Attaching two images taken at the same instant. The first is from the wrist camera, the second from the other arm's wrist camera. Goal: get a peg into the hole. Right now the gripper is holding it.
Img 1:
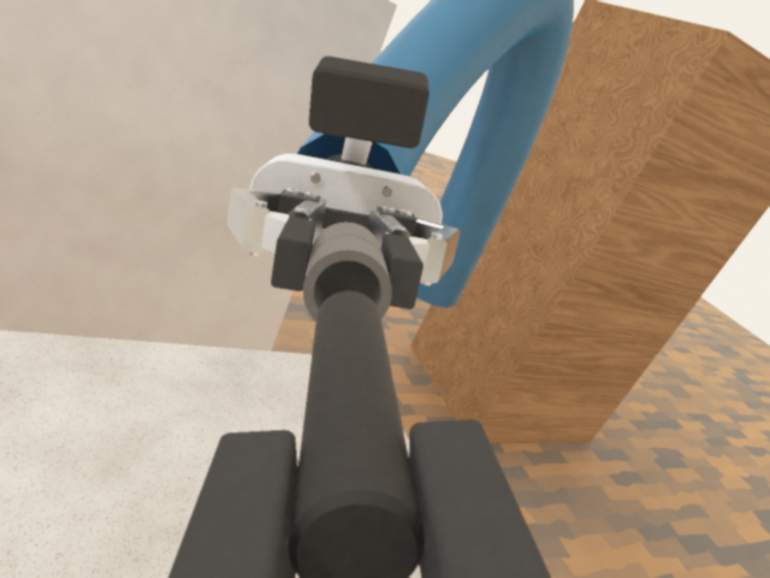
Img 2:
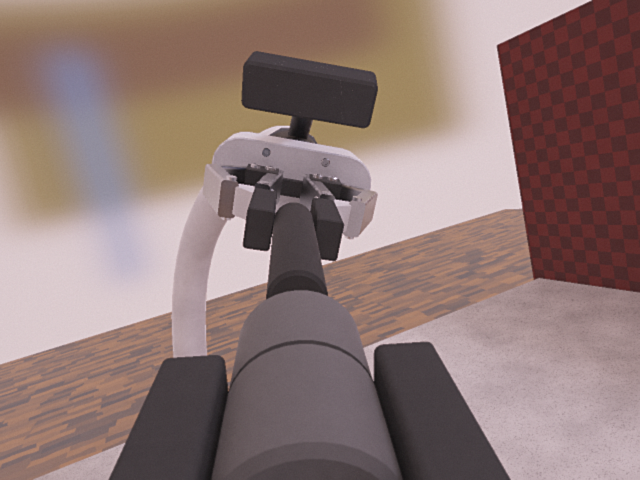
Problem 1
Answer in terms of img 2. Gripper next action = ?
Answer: It's lined up and straight, so slide it straight in.
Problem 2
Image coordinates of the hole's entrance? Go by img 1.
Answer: (347, 293)
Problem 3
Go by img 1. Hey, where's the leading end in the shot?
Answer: (348, 320)
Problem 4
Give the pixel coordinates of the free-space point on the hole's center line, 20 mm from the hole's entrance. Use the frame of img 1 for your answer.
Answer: (348, 317)
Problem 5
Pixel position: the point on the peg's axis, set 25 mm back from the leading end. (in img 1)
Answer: (350, 363)
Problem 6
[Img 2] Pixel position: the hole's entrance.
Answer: (299, 345)
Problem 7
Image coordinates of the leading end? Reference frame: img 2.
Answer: (297, 300)
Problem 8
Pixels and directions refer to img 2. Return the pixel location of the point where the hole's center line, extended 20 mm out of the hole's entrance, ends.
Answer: (297, 303)
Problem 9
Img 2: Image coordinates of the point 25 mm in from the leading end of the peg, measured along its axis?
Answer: (295, 265)
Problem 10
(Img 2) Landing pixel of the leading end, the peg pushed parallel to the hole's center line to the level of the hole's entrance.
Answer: (299, 345)
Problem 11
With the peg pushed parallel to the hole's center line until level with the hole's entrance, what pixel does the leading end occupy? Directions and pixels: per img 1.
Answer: (347, 293)
